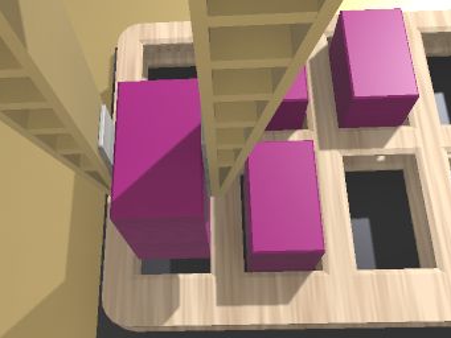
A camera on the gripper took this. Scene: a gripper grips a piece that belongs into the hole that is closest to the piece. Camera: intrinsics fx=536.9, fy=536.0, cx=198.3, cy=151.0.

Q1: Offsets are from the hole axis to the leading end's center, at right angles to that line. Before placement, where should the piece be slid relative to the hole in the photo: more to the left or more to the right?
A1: It should be slid more to the left.

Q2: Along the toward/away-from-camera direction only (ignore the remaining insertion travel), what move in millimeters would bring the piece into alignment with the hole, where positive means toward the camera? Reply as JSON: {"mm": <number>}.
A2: {"mm": -1.5}

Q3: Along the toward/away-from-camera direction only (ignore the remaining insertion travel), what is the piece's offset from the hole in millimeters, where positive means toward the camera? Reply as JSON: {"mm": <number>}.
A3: {"mm": 1.5}

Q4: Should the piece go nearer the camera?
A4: No
